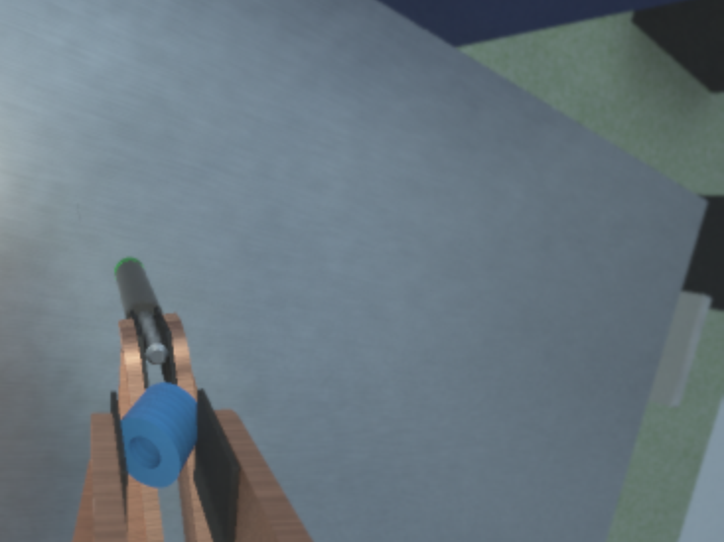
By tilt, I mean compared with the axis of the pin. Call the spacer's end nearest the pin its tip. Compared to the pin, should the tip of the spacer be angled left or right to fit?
Left.
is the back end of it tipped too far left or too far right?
left
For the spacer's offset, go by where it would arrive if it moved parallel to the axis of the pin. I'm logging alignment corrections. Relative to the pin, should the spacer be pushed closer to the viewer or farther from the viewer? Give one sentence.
It should be pushed closer to the viewer.
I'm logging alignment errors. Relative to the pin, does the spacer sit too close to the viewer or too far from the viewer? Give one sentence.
It sits too far from the viewer.
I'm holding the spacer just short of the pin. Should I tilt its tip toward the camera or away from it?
Toward the camera.
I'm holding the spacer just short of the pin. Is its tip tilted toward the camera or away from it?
Away from the camera.
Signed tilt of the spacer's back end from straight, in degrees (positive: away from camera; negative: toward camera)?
-11.5°
